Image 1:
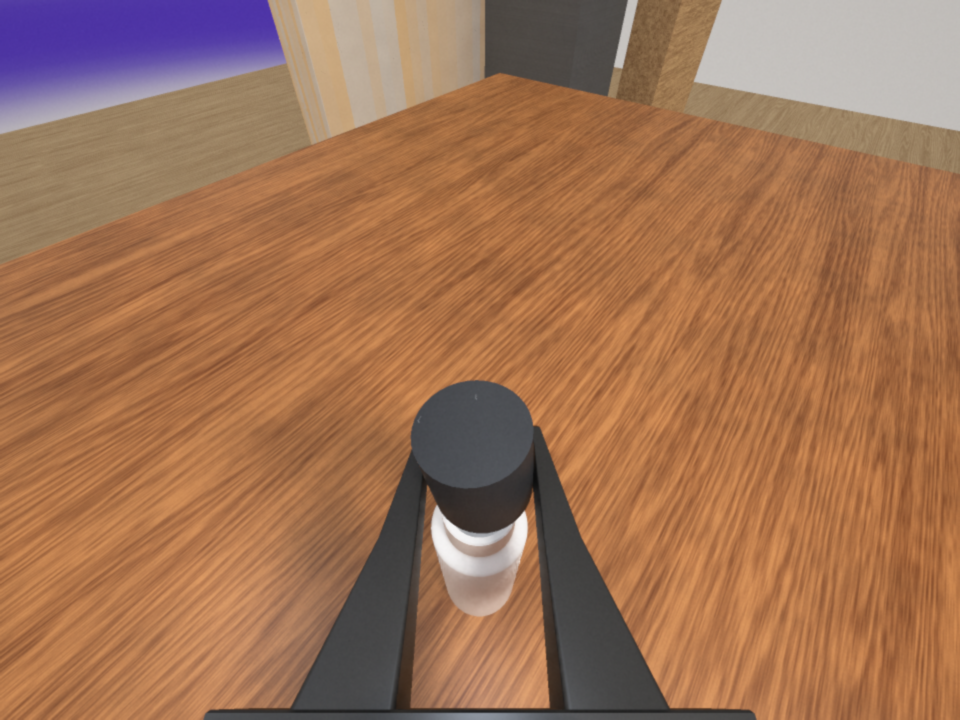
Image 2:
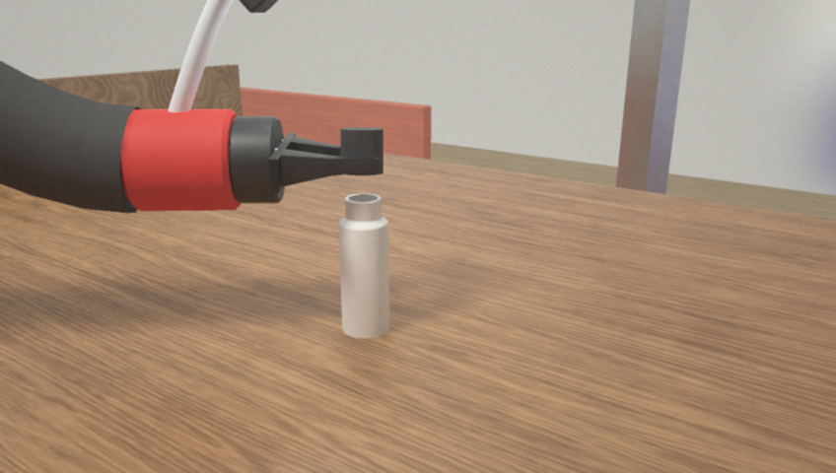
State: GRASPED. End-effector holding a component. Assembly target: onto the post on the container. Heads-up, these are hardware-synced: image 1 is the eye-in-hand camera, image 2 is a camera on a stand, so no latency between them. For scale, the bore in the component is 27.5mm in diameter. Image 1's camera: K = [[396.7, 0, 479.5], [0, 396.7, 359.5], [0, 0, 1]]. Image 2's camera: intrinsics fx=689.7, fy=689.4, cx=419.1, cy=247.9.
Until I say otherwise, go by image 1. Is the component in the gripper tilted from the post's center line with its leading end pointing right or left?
Right
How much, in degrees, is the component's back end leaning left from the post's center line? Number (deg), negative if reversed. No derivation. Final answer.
6
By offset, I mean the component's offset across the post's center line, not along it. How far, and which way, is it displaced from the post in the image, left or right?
1.1 mm right
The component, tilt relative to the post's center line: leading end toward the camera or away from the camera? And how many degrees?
0°
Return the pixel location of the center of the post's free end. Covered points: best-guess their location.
(479, 504)
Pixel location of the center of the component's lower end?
(483, 482)
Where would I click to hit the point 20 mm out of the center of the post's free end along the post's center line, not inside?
(479, 480)
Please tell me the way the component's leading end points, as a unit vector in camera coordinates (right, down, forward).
[0.10, 0.65, 0.75]
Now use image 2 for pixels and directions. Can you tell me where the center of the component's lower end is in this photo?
(362, 173)
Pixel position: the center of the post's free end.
(363, 197)
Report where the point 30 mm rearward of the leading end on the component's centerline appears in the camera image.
(361, 130)
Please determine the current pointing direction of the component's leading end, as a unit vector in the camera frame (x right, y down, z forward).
[-0.01, 0.97, 0.24]
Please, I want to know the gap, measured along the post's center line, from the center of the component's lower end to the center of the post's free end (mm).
18.8 mm
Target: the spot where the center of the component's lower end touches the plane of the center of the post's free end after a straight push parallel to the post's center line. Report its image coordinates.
(363, 198)
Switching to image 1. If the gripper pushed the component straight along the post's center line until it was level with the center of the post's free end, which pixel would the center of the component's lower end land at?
(482, 505)
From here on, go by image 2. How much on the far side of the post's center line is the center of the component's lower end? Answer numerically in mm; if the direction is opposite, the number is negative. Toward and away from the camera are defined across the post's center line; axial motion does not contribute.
-1.1
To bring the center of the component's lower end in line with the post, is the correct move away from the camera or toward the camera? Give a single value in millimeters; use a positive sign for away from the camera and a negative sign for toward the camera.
1.1
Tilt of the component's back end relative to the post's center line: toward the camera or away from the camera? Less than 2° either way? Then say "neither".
Away
